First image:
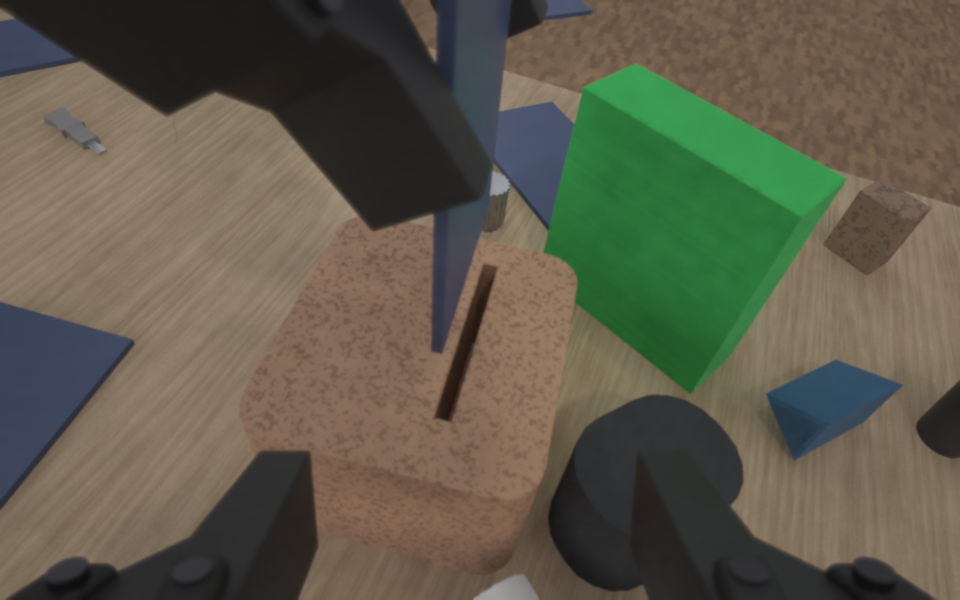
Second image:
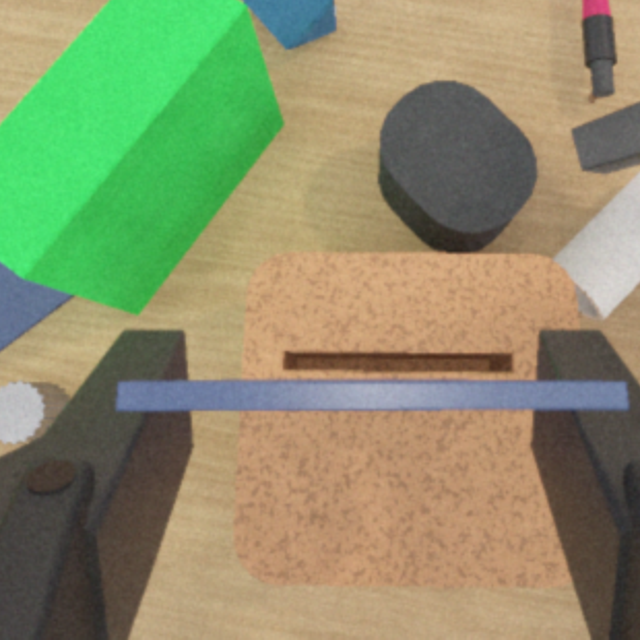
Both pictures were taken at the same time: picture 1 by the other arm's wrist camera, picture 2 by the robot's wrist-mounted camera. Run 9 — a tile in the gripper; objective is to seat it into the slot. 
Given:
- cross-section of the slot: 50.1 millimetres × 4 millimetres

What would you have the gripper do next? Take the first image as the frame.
Swing the tile's back end 3° away from the viewer, pivoting on its tip. Shift the tile 4 mm to the right and 11 mm toward the viewer. Then guide it straight in.
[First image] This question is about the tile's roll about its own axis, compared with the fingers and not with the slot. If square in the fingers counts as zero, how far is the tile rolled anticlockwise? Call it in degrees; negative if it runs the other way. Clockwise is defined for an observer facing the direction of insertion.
0
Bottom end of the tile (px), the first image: [462, 273]
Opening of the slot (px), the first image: [469, 333]
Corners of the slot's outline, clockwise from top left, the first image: [484, 262], [498, 265], [451, 421], [434, 416]
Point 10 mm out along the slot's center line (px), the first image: [473, 306]
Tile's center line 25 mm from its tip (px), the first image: [468, 197]
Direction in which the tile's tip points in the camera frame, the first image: [-0.07, 0.62, 0.78]
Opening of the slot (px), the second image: [398, 361]
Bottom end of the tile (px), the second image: [347, 385]
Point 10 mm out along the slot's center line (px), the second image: [399, 360]
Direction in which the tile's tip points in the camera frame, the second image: [-0.06, 0.29, 0.96]
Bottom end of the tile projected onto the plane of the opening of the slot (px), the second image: [348, 386]
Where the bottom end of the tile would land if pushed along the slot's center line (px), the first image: [459, 296]
